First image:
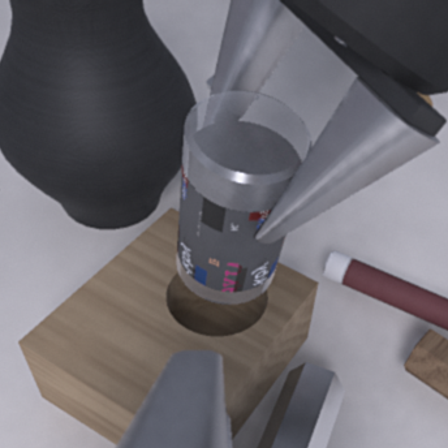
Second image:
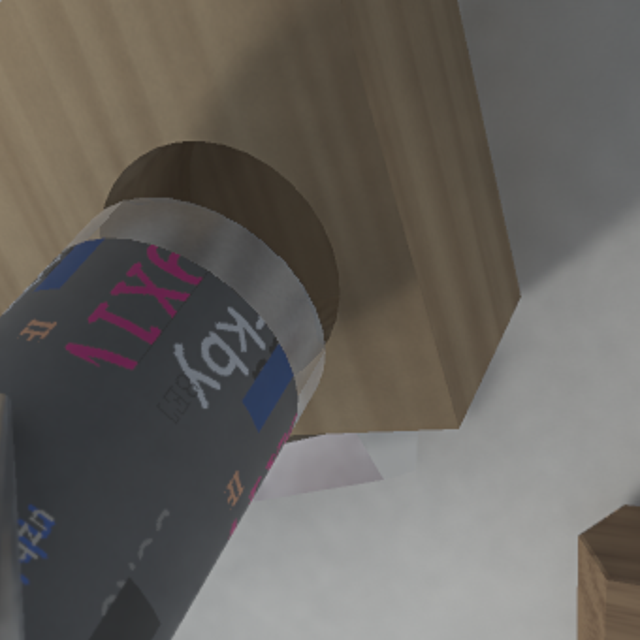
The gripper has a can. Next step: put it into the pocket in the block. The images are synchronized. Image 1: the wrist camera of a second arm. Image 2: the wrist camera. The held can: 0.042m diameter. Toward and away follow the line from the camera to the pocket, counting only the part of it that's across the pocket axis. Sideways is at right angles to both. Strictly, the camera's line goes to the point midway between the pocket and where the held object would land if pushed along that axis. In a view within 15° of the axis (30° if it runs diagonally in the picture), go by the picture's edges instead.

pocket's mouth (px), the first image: (217, 295)
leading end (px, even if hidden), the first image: (225, 264)
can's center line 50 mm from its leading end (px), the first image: (240, 186)
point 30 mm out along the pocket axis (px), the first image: (217, 248)
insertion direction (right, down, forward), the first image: [-0.10, 0.62, 0.78]
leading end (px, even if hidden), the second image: (197, 314)
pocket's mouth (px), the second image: (209, 276)
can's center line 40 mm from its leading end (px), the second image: (51, 510)
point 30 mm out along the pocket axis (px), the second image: (113, 371)
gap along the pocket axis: 14.7 mm
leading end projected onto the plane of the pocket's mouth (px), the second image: (240, 270)
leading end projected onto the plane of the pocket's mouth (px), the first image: (225, 287)
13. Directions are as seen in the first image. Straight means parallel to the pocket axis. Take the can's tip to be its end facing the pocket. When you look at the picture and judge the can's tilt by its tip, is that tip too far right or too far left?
The tip is too far left.
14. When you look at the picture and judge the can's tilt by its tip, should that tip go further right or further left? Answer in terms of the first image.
The tip should go further right.
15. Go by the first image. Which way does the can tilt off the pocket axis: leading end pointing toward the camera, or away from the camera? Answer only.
away
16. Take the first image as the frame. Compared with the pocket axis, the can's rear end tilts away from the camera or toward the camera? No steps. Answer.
toward
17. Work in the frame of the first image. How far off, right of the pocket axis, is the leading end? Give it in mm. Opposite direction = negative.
3.4
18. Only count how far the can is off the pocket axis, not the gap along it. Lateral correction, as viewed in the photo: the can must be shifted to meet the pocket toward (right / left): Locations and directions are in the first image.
Left
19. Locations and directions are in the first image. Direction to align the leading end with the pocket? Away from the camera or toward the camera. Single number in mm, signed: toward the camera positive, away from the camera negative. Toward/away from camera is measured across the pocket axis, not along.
5.0
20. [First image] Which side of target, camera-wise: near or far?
Far.
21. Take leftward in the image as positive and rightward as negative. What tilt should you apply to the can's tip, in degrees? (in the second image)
-6°
